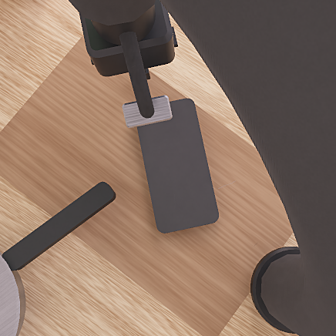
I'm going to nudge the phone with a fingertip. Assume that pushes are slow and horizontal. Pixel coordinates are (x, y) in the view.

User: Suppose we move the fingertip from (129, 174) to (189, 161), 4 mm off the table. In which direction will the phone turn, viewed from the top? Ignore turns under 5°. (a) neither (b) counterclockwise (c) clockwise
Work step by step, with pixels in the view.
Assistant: In the view, it goes mostly right.
The center of mass is at (176, 164).
The push's line passes through the center of mass.
Pushing right, through the center of mass, slides it with almost no turn.
Answer: a
